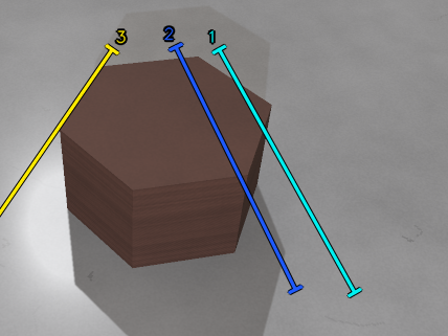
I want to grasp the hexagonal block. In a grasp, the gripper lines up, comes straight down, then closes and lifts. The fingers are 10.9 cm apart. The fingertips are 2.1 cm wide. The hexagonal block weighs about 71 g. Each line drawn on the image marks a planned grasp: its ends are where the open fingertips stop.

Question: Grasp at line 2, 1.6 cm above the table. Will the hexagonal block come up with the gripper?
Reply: Yes.
